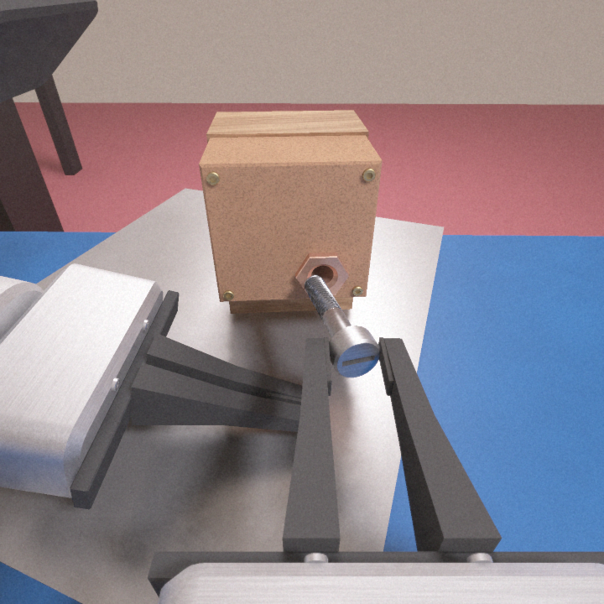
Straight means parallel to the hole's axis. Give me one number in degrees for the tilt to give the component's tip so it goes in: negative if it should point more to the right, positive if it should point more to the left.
-13°

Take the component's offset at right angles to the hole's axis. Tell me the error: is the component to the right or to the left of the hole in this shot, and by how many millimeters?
To the left, 4.9 millimeters

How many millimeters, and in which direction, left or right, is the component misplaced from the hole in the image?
4.9 mm, left
